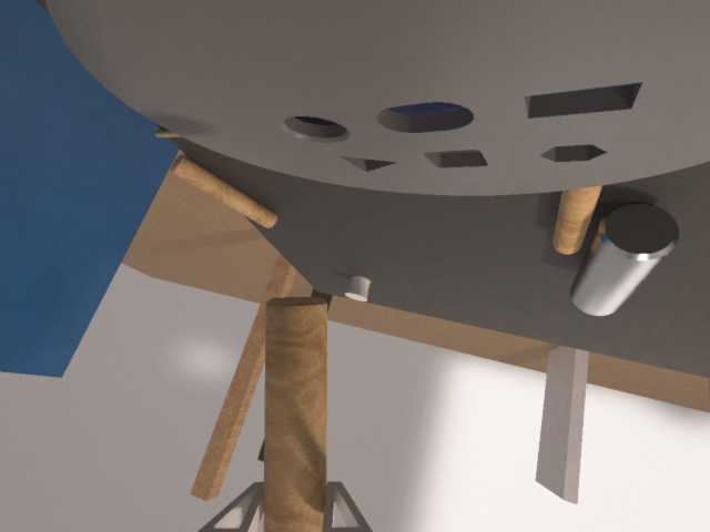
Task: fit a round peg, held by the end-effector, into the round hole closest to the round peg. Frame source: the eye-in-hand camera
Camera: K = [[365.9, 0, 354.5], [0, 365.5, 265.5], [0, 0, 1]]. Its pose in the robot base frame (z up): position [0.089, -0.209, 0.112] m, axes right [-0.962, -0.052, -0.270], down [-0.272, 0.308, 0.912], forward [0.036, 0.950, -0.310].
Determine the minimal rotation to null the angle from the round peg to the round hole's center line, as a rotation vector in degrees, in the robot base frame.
[-2, 5, -2]
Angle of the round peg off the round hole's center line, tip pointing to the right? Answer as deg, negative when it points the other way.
-5
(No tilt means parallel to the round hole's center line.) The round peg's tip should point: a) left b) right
b
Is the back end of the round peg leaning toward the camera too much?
Yes
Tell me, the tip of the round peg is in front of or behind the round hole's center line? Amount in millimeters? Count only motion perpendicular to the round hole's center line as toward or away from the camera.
in front, 4.4 mm
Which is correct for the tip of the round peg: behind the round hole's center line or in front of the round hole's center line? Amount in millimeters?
in front, 4.4 mm
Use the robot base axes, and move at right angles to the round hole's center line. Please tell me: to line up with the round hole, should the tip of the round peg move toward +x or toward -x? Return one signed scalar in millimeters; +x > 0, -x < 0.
+0.5
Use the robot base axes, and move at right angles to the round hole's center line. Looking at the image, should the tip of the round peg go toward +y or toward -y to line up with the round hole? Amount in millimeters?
+y, 4.2 mm
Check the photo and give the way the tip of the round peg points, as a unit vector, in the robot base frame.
[0.27, -0.28, -0.92]
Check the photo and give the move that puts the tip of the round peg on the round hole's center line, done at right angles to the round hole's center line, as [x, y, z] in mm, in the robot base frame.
[0.5, 4.2, -1.4]
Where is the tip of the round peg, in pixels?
(296, 298)
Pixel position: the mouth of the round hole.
(315, 130)
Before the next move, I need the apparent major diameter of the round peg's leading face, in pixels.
52 px
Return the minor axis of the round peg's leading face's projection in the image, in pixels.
3 px
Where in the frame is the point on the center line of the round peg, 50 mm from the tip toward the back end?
(295, 519)
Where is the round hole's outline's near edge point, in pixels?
(316, 119)
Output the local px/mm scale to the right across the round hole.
4.2
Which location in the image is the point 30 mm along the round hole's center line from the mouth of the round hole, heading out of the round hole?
(302, 254)
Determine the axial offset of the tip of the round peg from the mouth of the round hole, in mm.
40.2 mm
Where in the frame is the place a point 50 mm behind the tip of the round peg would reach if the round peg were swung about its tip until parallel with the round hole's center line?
(275, 513)
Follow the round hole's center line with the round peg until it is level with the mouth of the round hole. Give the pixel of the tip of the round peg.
(314, 123)
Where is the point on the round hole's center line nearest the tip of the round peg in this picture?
(298, 296)
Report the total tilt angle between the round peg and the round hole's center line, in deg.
6°
